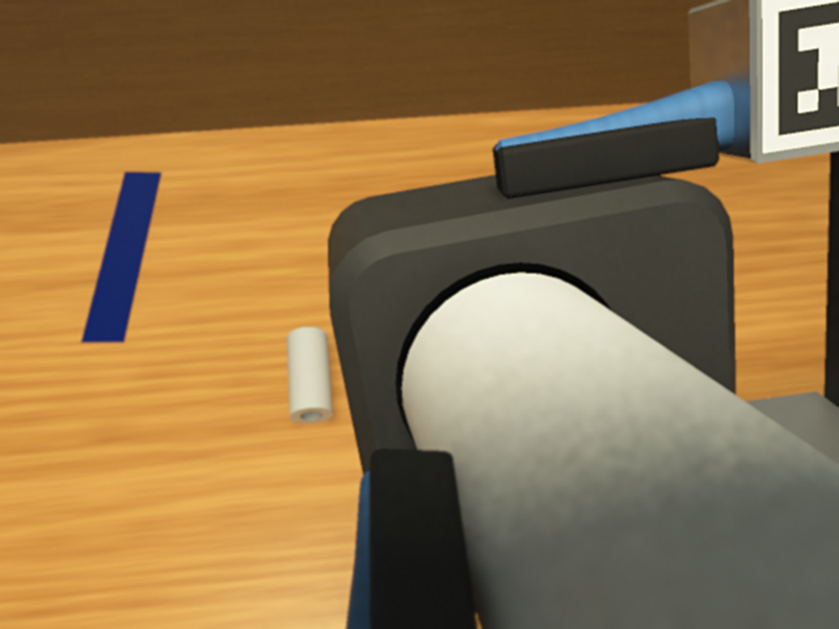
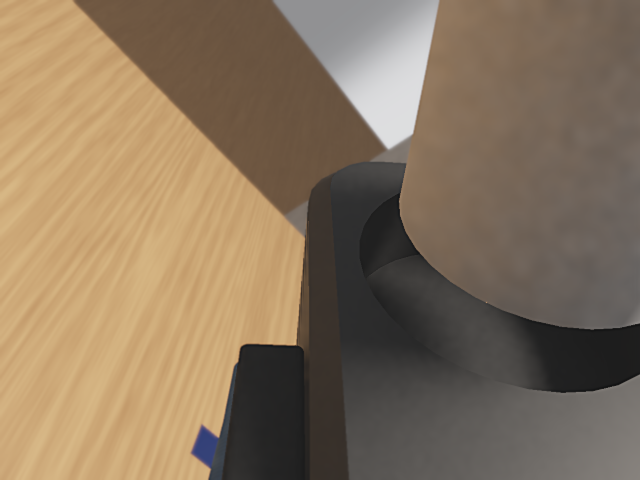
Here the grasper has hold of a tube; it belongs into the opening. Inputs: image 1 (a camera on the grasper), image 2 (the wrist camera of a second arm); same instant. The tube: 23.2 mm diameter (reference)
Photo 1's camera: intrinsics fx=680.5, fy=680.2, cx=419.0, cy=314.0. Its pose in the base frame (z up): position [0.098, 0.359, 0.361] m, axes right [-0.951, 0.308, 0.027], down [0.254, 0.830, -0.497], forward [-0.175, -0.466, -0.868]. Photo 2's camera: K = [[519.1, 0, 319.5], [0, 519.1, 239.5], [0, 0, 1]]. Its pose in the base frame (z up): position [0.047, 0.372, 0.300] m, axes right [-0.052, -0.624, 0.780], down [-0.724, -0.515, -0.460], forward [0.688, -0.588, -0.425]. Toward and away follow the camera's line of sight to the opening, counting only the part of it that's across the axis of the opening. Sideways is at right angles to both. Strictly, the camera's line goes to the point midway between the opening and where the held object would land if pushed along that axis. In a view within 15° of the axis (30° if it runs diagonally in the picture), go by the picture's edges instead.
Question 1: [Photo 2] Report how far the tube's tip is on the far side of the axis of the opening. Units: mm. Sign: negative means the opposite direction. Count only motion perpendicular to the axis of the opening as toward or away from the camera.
1.7
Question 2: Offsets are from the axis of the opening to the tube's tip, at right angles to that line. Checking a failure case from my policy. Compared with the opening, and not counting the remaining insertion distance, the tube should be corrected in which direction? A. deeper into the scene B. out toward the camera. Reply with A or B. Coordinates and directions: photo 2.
B
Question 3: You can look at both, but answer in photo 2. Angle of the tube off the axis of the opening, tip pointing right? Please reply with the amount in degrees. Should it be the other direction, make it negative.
0
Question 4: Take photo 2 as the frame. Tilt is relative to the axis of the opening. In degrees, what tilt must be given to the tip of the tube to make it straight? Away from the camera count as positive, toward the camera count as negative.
-3°
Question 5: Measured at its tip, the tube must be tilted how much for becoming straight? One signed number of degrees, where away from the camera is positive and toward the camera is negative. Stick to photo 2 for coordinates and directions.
-3°
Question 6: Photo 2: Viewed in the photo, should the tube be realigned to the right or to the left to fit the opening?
Left
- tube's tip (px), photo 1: (513, 382)
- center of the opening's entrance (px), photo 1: (513, 378)
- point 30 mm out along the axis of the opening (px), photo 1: (629, 541)
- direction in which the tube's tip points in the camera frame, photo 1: [-0.18, -0.30, 0.94]
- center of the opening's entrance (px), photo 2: (505, 264)
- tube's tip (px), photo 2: (535, 219)
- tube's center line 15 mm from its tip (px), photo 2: (612, 44)
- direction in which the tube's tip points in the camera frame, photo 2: [-0.06, 0.74, 0.67]
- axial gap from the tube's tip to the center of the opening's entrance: 4.3 mm
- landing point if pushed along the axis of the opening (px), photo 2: (519, 257)
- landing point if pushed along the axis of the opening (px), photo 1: (502, 367)
